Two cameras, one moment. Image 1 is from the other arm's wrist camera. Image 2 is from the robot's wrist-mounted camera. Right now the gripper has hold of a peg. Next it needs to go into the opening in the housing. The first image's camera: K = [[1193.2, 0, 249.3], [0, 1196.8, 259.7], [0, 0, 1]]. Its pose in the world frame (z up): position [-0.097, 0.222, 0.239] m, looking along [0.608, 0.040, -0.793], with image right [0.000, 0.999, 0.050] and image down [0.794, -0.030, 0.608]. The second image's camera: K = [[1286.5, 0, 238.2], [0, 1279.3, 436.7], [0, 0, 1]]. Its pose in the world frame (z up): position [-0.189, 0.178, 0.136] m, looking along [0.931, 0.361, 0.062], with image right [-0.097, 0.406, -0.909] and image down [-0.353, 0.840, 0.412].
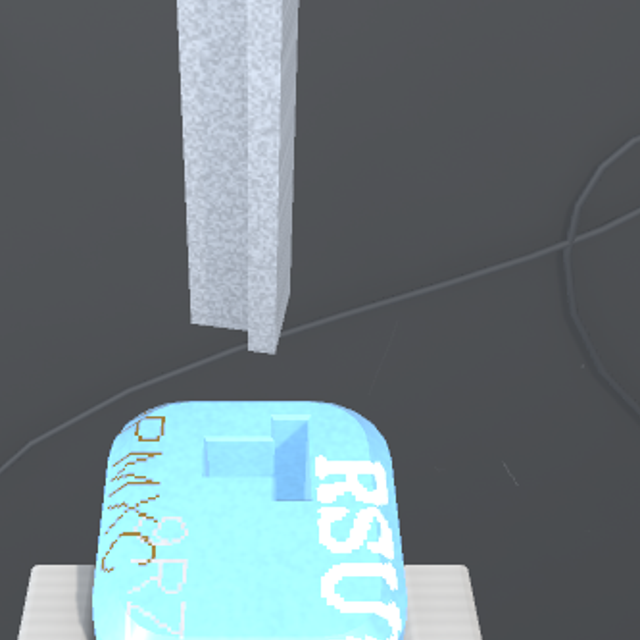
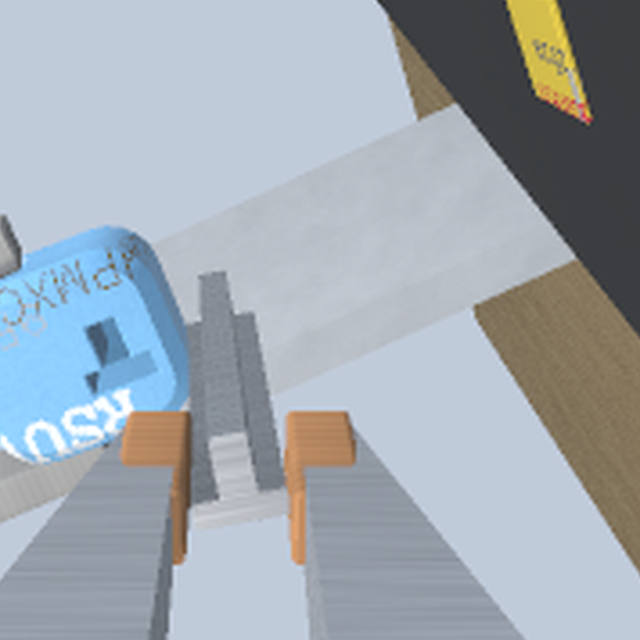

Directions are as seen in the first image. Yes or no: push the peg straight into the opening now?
No. Roll the peg 11° anticlockwise, as seen from its tail end. Shift the peg 2 mm to the right and 17 mm toward the viewer. Then push it straight in.
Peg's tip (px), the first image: (238, 316)
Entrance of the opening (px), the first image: (258, 456)
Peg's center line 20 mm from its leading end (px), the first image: (237, 163)
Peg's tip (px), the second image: (218, 304)
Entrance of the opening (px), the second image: (113, 354)
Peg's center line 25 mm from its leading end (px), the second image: (223, 361)
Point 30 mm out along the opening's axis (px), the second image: (101, 431)
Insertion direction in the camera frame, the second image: [-0.04, -0.37, 0.93]
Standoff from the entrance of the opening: 3 mm
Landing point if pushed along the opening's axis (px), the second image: (217, 299)
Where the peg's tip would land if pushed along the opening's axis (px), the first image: (238, 334)
